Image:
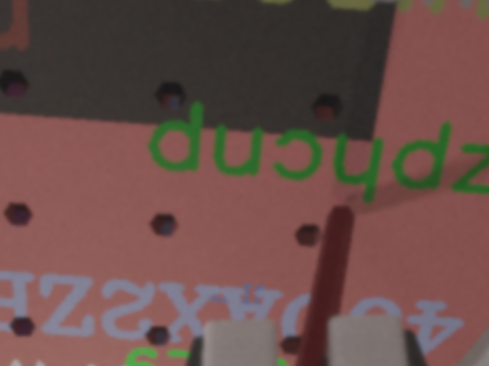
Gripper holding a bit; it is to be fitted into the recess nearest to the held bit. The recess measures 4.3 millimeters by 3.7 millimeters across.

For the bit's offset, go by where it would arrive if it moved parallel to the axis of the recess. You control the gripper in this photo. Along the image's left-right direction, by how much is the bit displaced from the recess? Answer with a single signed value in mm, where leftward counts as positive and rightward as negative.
-5 mm
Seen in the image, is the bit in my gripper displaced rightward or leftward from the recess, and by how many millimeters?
Rightward, 5 mm
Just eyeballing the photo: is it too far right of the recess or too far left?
It's too far right.
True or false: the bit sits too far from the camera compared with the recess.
False
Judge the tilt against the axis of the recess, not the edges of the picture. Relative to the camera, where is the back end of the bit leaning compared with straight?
Toward the camera
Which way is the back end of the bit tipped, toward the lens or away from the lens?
Toward the lens
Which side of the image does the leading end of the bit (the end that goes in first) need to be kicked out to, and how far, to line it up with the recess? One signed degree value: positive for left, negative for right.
8°
